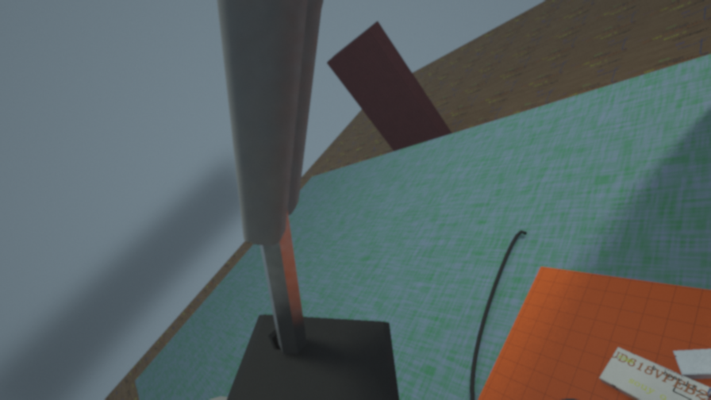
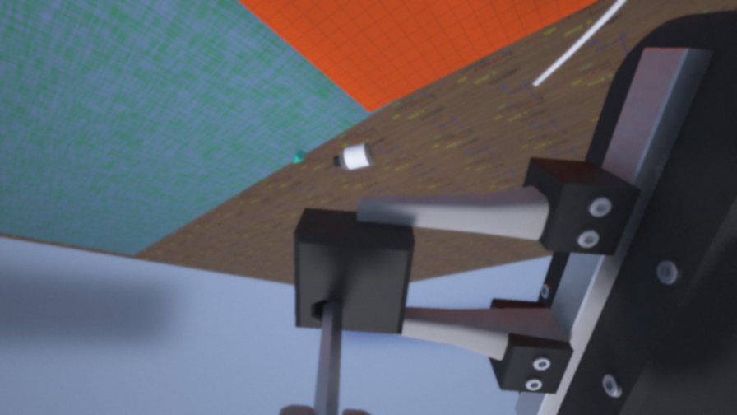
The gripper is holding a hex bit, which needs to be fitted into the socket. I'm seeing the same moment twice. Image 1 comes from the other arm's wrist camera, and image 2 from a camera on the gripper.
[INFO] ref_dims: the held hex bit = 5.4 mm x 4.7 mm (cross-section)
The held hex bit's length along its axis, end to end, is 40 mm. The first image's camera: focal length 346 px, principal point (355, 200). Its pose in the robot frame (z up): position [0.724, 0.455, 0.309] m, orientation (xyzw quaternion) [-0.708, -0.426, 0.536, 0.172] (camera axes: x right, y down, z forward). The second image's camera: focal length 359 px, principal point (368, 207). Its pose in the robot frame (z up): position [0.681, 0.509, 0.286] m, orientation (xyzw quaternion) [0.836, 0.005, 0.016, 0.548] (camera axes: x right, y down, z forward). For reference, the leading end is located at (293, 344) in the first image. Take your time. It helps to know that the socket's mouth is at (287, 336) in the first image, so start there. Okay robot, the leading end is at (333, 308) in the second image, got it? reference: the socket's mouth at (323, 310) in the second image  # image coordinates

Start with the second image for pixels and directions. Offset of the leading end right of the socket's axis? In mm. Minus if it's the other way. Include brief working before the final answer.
Leading end at (333, 308), socket at (323, 310)
Gap along the axis ≈ 0.4 mm
Pushed straight in, it lands at (333, 307)
Its miss has a component of 8.8 px right
Scale that way ≈ 3.92 px/mm
Offset = 8.8 / 3.92 = 2.2 mm
Answer: 2.2
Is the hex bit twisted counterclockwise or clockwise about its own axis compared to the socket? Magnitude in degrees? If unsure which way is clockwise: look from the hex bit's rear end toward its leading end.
Clockwise, 1°
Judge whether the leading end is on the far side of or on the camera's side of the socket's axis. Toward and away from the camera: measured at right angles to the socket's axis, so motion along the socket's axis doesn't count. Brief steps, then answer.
The second image: leading end at (333, 308), socket at (323, 310)
The first image: leading end at (293, 344), socket at (287, 336)
Let g be the gap along the axis, d the offset away from the second image's camera, and s the offset to the right in the second image
s ≈ 2.2 mm
In the second image it looks -1.1 mm out along the axis: 0.66 g + 0.75 d - 0.01 s = -1.1
In the first image it looks 1.0 mm across the axis (right is positive): -0.96 d - 0.29 s = 1.0
Solving: g = 0.3 mm, d = -1.7 mm
Answer: Camera's side
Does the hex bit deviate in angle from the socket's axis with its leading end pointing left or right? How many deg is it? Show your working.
Leading end at (333, 308)
20 mm back along its center line: (328, 382)
If it were straight, that would be at (322, 373)
The difference has a component of 7.2 px right
At about 4.9 px/mm, that's 7.2 / 4.9 = 1.5 mm
Its rear end leans asin(1.5 / 20) = 4° that way, so its leading end points left
Answer: Left, 4°
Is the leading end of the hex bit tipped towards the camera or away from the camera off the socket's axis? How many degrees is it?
Towards, 7°
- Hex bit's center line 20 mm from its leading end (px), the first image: (278, 257)
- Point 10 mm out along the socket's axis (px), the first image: (287, 295)
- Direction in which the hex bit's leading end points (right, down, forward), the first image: [0.05, 0.91, 0.42]
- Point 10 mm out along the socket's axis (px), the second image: (318, 340)
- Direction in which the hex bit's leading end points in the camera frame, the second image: [-0.03, -0.52, 0.85]
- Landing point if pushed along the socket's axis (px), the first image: (292, 346)
